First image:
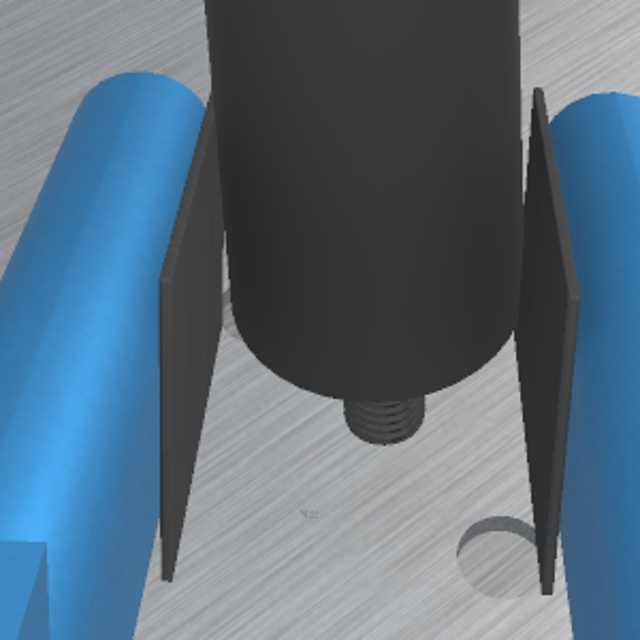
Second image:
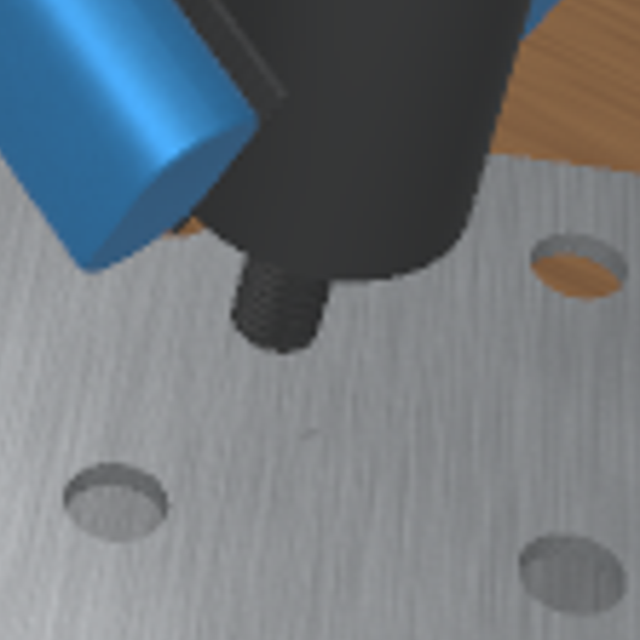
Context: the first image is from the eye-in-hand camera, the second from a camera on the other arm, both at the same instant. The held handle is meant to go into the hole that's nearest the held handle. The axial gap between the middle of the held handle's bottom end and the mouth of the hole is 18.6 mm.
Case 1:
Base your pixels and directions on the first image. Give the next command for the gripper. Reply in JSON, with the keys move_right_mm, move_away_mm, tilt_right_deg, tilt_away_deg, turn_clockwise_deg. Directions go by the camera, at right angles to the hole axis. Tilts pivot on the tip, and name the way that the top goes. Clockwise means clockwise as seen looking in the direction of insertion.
{"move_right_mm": 13.2, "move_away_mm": -3.2, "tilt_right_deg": 4, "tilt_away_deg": -4, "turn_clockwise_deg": 0}

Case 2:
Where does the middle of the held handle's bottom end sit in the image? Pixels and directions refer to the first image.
(384, 414)

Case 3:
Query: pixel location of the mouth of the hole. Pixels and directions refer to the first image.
(503, 556)

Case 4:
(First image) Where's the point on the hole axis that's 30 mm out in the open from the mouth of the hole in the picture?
(529, 389)

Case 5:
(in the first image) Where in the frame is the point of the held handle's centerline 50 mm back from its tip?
(363, 12)

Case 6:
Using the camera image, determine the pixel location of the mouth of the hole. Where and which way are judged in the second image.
(115, 502)

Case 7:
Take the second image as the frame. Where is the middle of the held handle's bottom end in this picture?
(274, 323)

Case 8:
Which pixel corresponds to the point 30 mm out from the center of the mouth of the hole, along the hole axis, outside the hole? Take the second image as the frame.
(140, 259)

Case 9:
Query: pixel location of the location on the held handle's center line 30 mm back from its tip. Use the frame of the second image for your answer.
(347, 68)

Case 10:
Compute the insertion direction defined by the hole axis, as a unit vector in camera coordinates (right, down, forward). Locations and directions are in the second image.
[-0.03, 0.80, 0.59]

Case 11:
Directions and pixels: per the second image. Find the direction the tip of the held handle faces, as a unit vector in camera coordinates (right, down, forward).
[-0.13, 0.79, 0.60]

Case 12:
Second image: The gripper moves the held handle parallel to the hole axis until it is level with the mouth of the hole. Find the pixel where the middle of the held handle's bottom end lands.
(253, 469)

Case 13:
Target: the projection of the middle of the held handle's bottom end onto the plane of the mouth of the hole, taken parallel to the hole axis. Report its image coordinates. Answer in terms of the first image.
(379, 515)

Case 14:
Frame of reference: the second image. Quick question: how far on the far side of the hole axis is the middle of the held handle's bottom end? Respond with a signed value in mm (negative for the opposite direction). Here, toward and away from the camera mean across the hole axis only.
6

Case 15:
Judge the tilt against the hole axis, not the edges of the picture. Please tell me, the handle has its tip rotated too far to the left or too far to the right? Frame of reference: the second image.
Too far to the left.

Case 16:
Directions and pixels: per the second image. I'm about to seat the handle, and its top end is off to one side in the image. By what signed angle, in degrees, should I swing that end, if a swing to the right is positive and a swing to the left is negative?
-6°

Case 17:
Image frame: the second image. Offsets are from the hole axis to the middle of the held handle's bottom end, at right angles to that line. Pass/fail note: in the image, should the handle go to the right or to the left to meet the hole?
To the left

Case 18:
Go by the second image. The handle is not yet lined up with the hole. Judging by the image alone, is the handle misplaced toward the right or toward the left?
Toward the right
